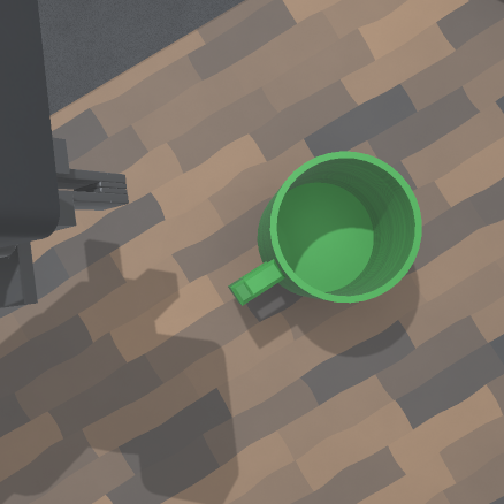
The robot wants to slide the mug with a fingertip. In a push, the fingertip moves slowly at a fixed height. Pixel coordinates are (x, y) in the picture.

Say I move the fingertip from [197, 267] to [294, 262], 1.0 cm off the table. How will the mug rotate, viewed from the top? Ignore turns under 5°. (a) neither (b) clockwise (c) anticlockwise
c
